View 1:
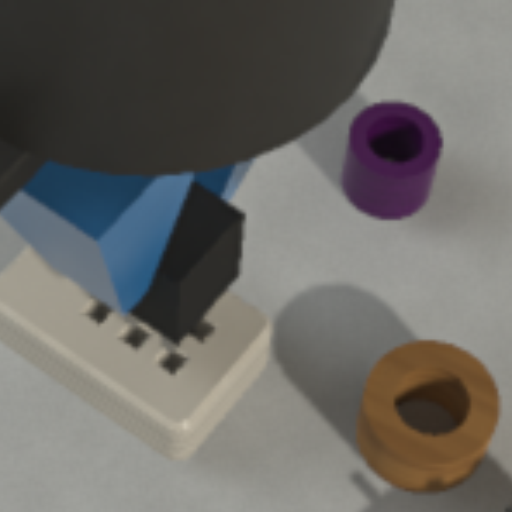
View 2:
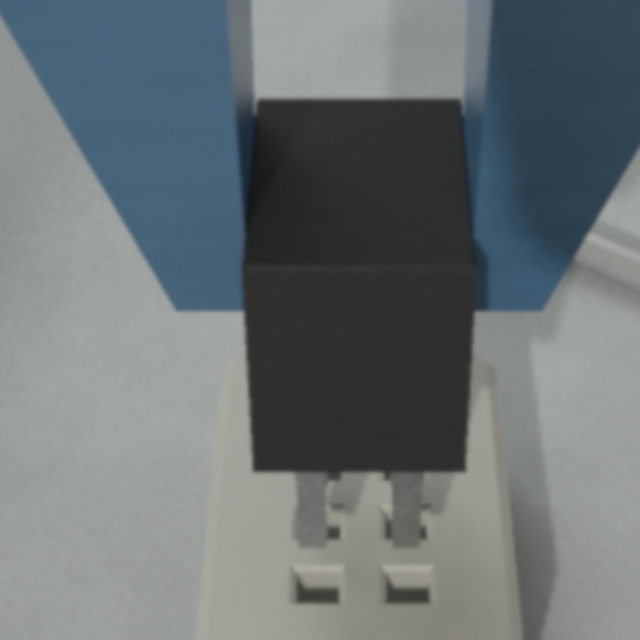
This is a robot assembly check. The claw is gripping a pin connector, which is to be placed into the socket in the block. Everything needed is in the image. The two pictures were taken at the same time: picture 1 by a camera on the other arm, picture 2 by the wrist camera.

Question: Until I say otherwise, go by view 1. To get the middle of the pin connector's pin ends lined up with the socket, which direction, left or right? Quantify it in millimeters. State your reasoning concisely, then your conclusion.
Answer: Tip at (148, 304), socket at (149, 318)
Gap along the axis ≈ 5.5 mm
Pushed straight in, it lands at (148, 319)
Its miss has a component of 1.1 px left
Scale that way ≈ 5.74 px/mm
Offset = 1.1 / 5.74 = 0.2 mm
Answer: Right, 0.2 mm
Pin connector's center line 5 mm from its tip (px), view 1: (148, 290)
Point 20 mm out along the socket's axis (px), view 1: (150, 260)
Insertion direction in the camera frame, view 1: [-0.04, 0.49, 0.87]
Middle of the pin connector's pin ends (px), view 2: (359, 477)
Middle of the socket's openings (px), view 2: (362, 521)
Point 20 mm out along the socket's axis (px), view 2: (362, 348)
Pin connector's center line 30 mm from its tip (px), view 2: (359, 189)
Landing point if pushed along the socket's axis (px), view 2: (359, 521)
